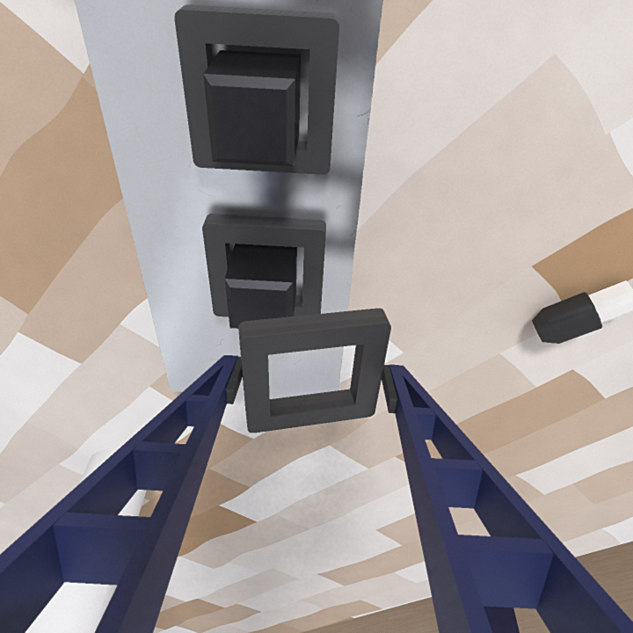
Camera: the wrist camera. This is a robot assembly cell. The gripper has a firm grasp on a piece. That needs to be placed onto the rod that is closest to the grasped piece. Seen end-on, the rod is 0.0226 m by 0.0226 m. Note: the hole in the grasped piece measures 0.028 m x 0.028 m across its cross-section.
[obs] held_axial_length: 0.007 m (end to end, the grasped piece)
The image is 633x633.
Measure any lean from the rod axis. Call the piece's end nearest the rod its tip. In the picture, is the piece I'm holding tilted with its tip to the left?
Yes
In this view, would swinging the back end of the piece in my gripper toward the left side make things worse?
No
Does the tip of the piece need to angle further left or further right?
Further right
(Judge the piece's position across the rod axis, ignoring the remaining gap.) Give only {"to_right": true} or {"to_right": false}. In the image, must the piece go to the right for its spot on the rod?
{"to_right": false}
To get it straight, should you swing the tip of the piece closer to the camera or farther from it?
closer
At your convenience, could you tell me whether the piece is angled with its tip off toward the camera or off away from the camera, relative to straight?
Away
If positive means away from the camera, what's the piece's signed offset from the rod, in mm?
+1 mm
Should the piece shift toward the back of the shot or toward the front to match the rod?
Toward the front
